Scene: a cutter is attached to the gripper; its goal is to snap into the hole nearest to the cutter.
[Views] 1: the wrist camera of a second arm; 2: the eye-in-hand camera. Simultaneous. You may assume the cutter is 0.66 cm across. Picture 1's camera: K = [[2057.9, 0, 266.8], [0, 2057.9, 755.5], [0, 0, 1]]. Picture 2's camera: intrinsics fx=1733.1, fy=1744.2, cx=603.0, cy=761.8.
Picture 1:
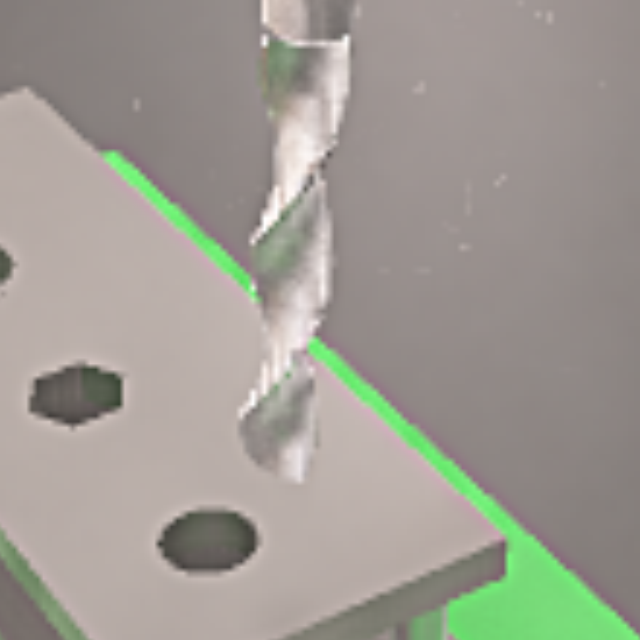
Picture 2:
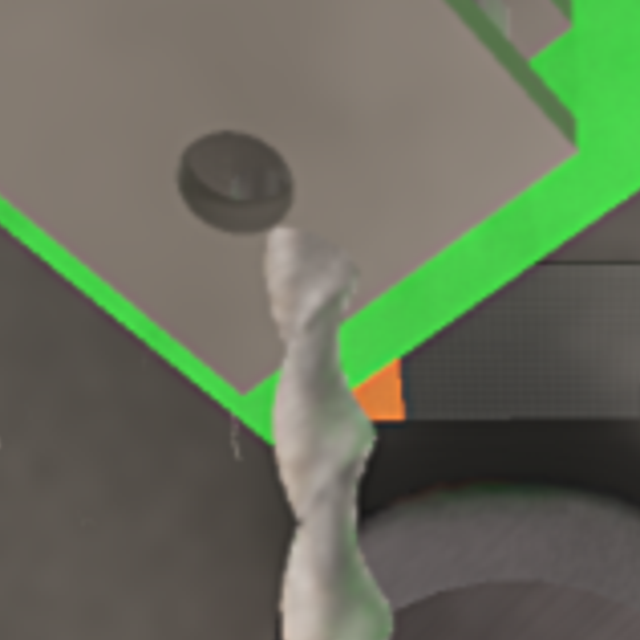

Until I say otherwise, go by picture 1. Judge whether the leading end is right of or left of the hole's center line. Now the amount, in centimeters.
0.63 cm right
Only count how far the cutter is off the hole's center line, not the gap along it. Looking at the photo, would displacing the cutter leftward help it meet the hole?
Yes
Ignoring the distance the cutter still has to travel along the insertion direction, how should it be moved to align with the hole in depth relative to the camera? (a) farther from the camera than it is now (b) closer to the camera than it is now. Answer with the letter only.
a
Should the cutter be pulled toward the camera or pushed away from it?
pushed
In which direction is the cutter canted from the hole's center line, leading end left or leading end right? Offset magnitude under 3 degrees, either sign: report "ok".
left
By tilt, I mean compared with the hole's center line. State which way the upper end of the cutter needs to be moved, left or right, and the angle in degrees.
Left, 6 degrees
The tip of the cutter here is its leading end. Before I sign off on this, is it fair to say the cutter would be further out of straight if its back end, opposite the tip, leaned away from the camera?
No
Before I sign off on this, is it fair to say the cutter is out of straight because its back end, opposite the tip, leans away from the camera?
No
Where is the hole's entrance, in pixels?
(208, 540)
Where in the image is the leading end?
(275, 461)
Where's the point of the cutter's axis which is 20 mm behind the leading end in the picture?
(289, 265)
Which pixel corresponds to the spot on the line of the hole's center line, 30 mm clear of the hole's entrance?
(179, 245)
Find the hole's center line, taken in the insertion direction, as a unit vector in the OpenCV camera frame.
[0.06, 0.69, 0.73]
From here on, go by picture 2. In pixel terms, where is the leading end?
(311, 251)
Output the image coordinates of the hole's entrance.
(235, 184)
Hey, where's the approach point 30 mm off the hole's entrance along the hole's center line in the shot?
(189, 448)
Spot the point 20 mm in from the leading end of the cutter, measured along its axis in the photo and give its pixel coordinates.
(324, 440)
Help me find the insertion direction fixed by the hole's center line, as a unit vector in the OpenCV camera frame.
[-0.03, -0.78, 0.63]
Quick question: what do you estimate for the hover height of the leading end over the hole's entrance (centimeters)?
0.90
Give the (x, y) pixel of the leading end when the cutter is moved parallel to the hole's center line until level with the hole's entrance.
(319, 180)
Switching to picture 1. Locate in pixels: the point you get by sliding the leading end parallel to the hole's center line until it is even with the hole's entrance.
(280, 542)
